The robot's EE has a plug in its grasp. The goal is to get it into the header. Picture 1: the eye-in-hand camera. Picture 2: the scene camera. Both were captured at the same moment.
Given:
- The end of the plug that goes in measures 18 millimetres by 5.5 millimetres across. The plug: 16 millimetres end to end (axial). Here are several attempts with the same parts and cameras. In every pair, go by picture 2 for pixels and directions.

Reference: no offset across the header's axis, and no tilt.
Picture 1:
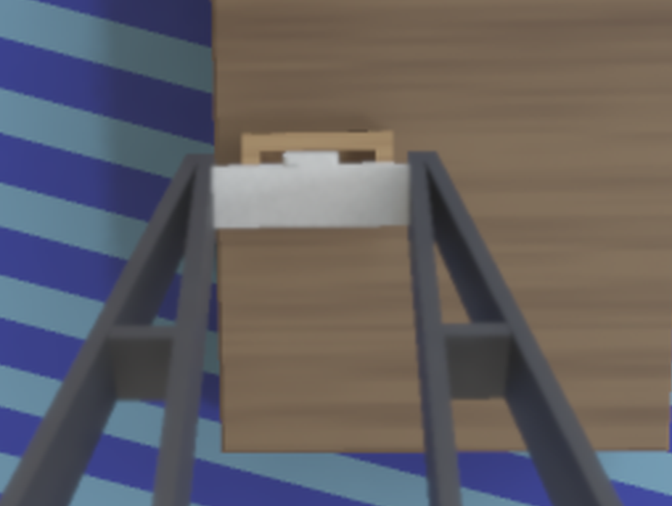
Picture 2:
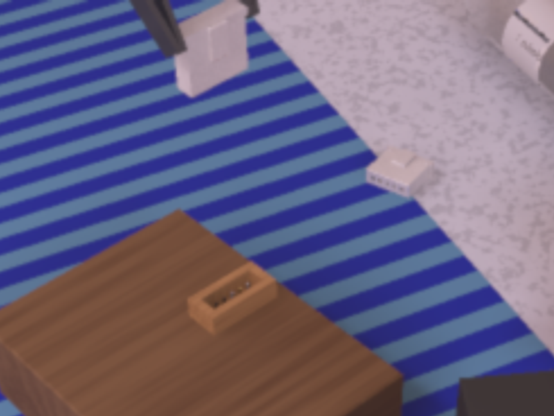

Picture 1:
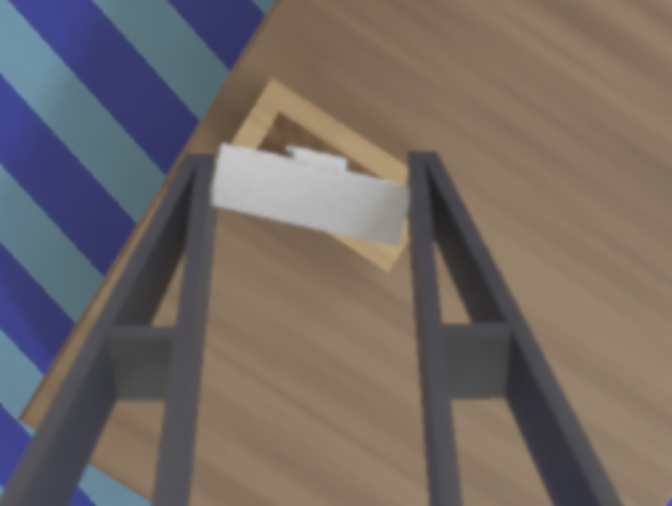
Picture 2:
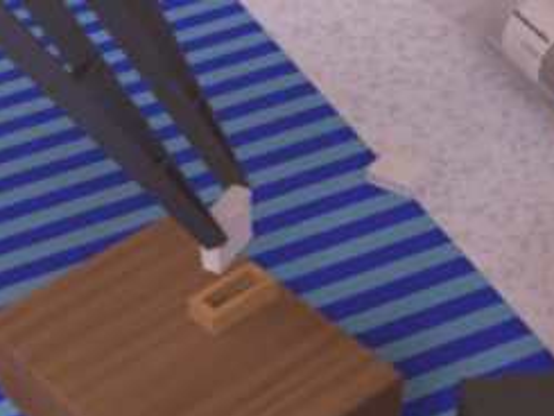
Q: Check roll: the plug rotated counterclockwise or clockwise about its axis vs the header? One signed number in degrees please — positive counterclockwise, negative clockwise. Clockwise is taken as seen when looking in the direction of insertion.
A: 19.8
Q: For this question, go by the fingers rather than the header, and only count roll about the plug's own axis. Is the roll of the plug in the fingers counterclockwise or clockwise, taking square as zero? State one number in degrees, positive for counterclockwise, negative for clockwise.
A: -13.6
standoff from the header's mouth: 11.6 mm

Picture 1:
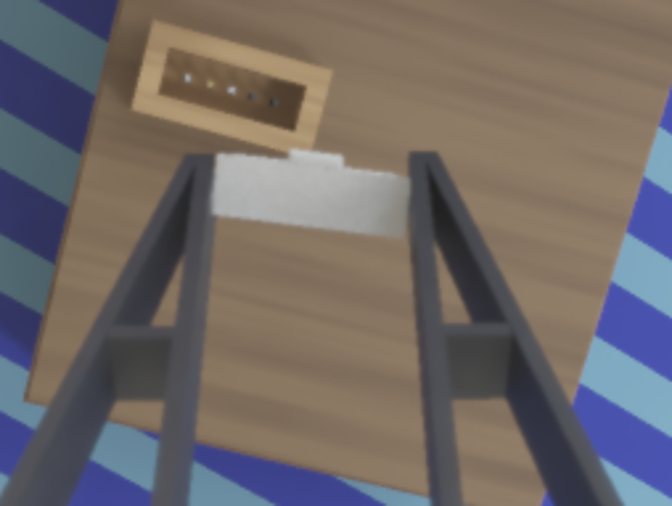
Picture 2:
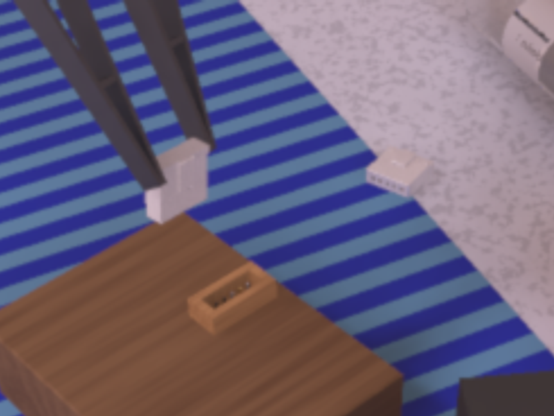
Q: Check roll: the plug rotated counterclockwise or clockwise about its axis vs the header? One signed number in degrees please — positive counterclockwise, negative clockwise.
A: 8.0
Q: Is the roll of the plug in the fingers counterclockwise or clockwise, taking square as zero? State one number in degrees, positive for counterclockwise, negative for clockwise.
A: -7.8
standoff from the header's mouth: 29.3 mm

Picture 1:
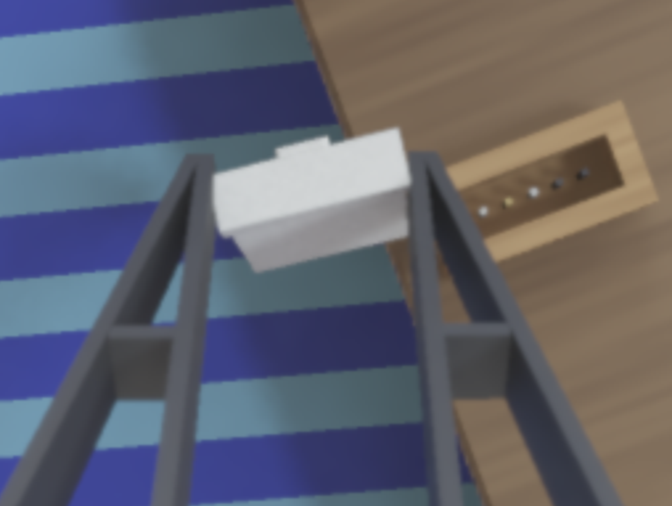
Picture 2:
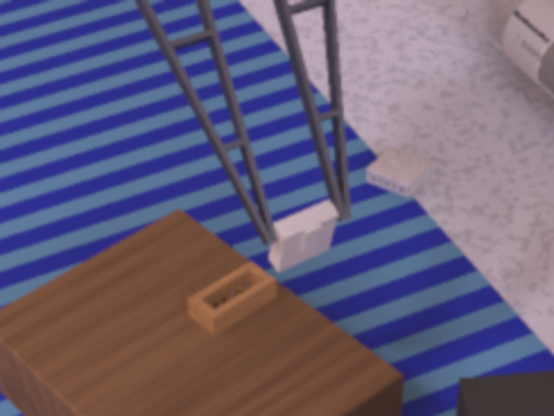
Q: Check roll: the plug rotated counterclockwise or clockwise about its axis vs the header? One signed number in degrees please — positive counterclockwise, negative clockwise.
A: -7.6
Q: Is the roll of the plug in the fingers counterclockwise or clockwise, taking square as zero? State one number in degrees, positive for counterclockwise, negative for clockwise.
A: 11.3
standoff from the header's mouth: 1.9 mm
